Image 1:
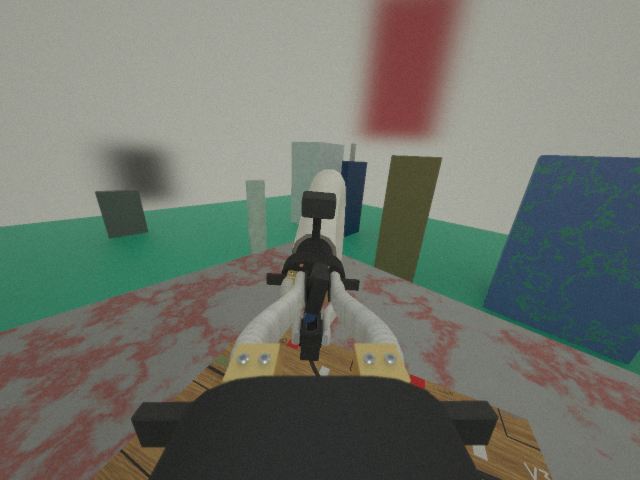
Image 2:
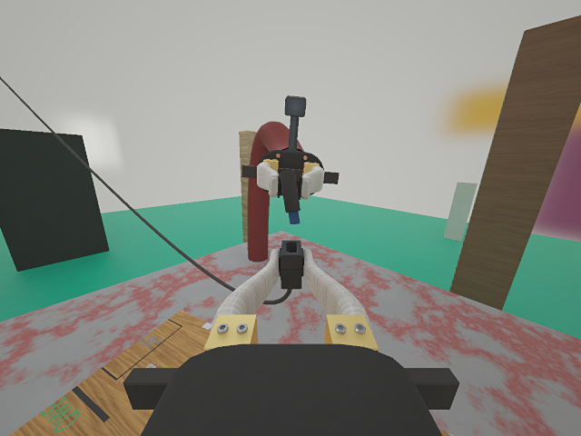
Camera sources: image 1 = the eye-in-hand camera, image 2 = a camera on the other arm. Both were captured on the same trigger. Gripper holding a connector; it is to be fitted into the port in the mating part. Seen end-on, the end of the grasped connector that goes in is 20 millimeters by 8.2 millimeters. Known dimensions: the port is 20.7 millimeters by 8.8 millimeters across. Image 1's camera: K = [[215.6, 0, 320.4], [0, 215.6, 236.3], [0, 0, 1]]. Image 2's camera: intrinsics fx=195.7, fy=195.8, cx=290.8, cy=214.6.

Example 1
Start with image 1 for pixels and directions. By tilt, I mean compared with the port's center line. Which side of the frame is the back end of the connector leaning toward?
Right

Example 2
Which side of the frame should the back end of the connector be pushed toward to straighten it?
Left

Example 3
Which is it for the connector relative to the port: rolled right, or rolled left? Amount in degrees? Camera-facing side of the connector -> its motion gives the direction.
0°

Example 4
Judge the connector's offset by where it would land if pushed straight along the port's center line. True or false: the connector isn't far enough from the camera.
True

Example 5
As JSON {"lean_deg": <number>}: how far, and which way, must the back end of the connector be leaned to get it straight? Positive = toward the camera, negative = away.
{"lean_deg": -3}

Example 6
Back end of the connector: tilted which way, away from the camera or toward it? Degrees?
Toward the camera, 3°

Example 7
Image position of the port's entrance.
[312, 322]

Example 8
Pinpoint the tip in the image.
[309, 313]

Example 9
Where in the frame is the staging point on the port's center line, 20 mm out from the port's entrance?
[313, 303]

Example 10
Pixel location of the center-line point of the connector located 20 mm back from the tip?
[315, 294]

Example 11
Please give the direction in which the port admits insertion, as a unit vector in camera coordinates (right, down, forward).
[-0.09, 0.93, 0.34]

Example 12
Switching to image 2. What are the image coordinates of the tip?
[294, 221]

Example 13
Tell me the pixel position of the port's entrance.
[291, 247]

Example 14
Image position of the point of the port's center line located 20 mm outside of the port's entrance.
[291, 223]

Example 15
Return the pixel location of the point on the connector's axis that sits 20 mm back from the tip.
[291, 198]

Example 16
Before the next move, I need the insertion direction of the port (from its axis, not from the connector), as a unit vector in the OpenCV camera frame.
[0.00, 0.96, 0.27]

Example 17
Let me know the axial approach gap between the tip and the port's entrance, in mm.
18 mm

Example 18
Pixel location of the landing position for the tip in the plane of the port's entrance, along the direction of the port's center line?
[294, 241]

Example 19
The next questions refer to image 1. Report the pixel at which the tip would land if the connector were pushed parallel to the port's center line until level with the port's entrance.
[308, 331]
